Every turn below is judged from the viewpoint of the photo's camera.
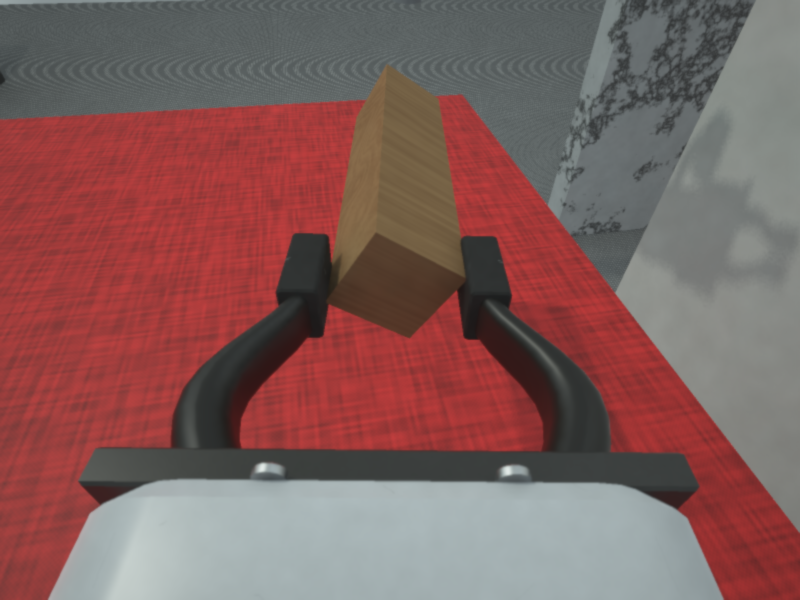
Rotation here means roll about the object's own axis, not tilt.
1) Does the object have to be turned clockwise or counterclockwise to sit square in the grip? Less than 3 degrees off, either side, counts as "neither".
Counterclockwise

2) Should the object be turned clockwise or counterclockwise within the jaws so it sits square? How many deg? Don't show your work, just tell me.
31 degrees counterclockwise
